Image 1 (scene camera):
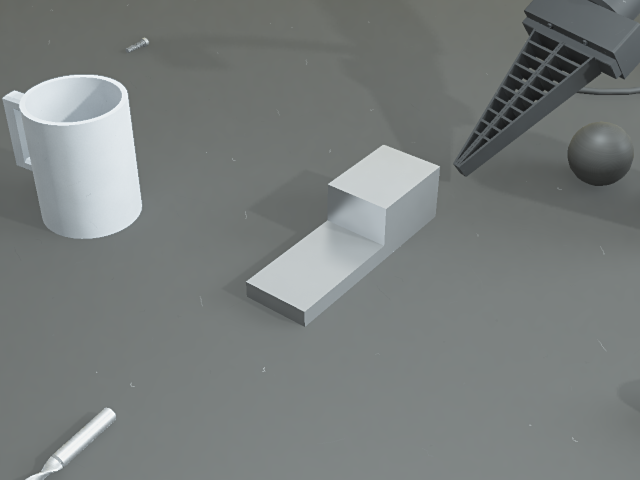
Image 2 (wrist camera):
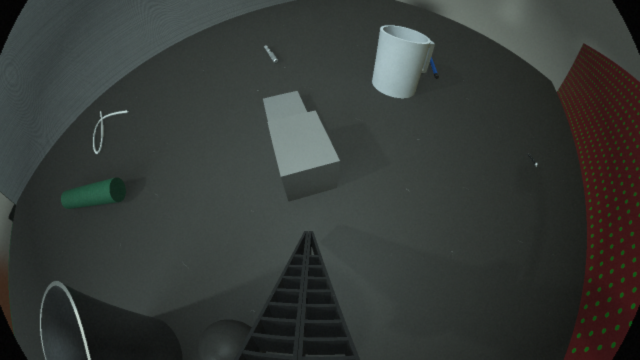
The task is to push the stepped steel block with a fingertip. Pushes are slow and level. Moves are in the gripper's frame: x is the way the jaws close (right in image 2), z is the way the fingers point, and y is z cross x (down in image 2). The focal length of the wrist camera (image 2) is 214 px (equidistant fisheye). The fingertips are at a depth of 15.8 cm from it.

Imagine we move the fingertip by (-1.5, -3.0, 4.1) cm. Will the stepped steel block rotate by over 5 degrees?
No.

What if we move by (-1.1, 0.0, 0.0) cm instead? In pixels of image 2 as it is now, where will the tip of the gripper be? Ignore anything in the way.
(294, 238)

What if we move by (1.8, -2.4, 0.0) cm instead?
(333, 211)

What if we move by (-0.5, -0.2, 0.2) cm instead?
(301, 235)
